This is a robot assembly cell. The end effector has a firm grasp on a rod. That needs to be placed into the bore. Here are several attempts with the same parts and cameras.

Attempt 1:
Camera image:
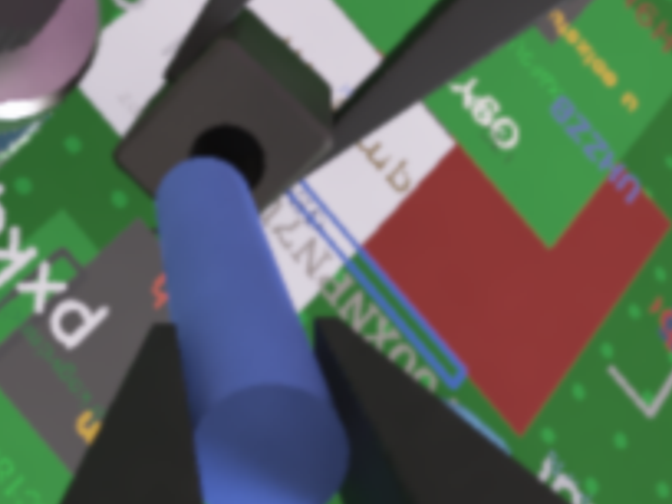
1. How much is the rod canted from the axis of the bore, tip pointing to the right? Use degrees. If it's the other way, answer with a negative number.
-10

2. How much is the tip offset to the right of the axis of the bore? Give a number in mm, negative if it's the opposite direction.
0

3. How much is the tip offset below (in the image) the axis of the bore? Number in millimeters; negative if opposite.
-5
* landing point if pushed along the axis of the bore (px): (225,138)
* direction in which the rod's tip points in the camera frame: [-0.01, -0.23, 0.97]

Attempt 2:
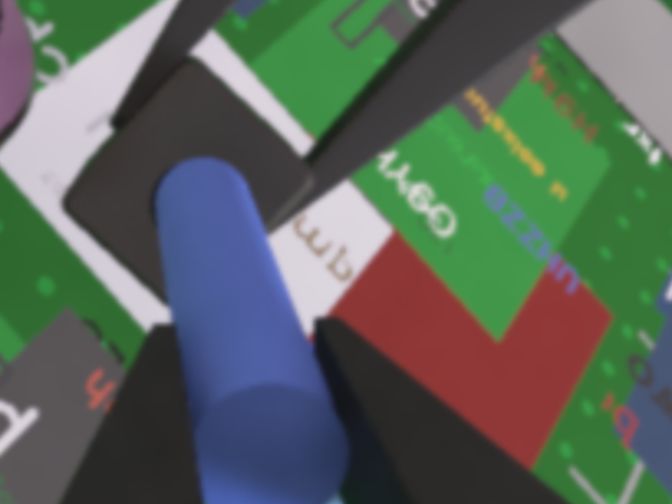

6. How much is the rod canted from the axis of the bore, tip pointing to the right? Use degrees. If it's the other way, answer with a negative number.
-4

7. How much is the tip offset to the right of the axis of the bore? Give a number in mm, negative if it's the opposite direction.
1

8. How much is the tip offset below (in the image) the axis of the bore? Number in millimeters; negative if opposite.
-2
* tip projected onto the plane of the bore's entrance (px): (201,192)
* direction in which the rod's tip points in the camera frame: [-0.01, -0.23, 0.97]

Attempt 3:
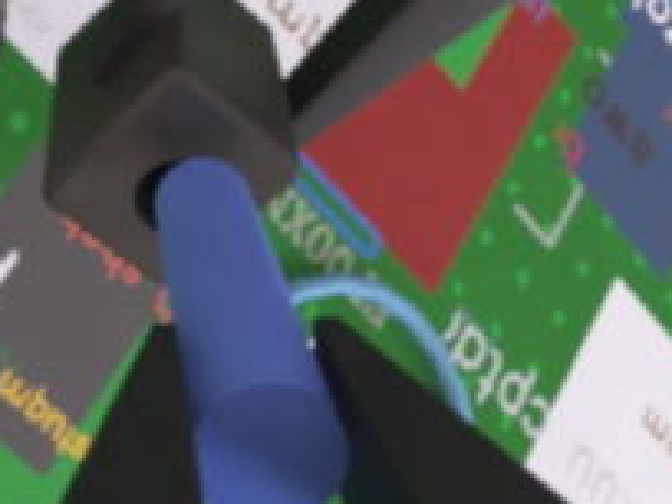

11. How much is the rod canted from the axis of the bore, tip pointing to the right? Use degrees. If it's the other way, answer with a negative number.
-3

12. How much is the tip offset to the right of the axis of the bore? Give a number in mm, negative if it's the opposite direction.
4

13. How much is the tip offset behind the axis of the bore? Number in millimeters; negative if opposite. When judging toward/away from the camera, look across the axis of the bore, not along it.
-4
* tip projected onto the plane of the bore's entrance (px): (200,177)
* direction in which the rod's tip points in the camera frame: [-0.01, -0.23, 0.97]

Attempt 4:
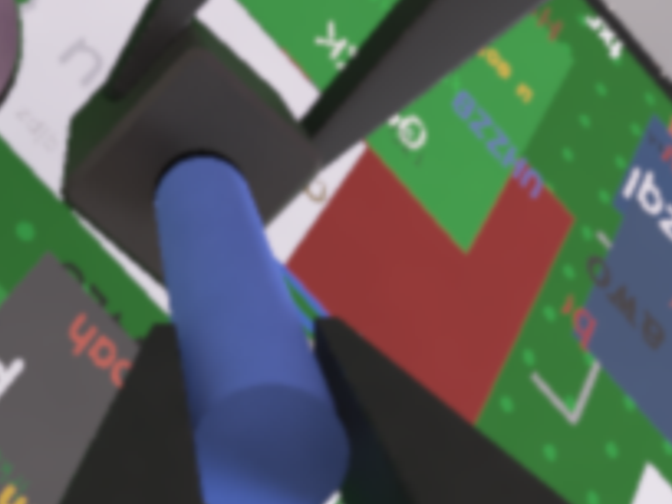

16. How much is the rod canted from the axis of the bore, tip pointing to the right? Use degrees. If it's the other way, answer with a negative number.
0

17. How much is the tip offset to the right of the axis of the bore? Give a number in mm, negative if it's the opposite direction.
0

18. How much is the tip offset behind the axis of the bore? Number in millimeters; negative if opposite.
0
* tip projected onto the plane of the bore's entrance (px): (200,194)
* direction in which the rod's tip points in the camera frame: [-0.01, -0.23, 0.97]

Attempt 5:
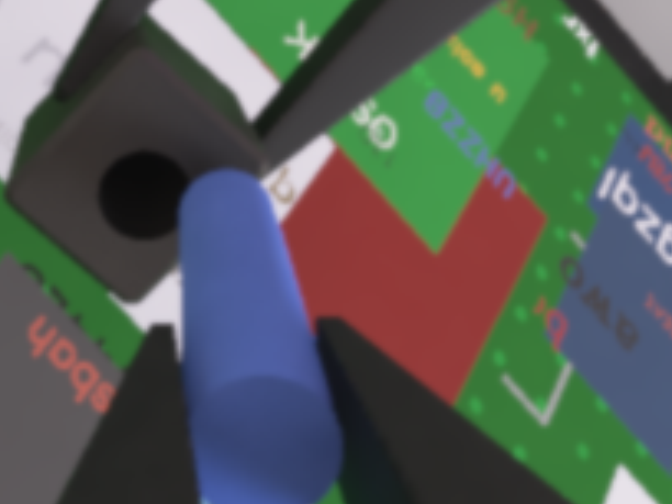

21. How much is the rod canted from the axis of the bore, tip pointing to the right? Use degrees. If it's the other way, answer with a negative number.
3

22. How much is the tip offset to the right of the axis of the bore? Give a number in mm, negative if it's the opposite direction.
12

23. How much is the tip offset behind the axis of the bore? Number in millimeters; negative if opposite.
5
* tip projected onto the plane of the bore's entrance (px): (224,208)
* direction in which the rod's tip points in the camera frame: [0.05, -0.20, 0.98]

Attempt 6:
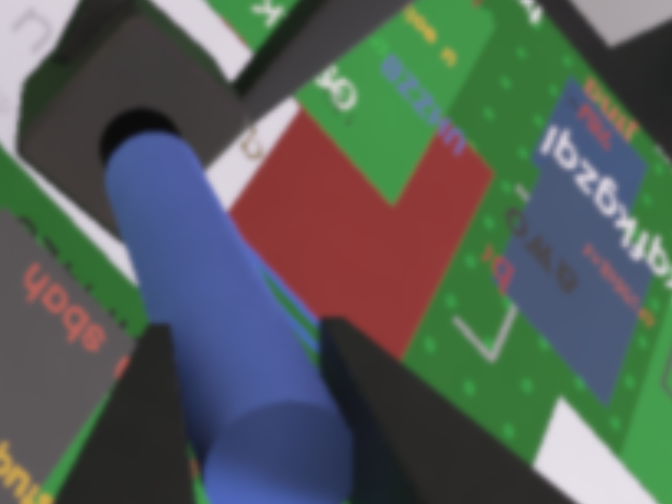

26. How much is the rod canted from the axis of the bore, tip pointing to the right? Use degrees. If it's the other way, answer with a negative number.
-3

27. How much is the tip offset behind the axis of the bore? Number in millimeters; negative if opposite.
-3
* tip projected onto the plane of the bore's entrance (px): (140,129)
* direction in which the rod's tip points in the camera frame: [-0.12, -0.30, 0.95]

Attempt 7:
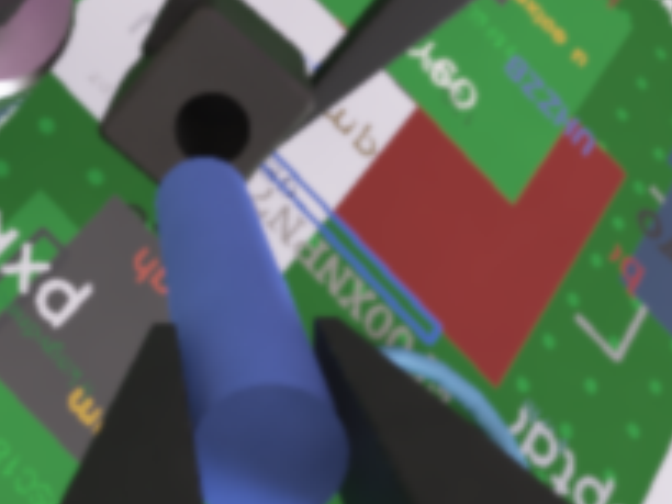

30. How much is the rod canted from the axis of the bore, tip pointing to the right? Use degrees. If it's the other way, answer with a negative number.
-7

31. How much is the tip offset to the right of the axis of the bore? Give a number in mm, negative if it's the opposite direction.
0

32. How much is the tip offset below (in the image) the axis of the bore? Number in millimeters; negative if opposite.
0
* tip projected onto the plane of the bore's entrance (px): (212,129)
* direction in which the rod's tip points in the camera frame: [-0.01, -0.23, 0.97]

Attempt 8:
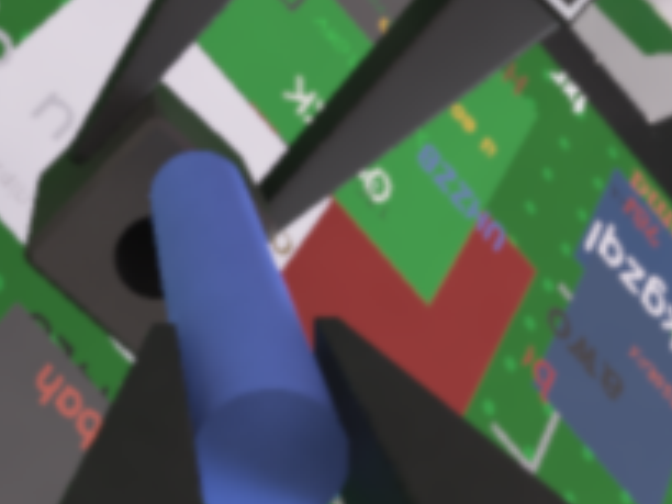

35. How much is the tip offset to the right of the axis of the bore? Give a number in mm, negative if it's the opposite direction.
8

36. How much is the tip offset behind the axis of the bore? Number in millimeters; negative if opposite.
-12
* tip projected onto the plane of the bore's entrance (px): (192,179)
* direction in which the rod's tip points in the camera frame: [-0.02, -0.25, 0.97]
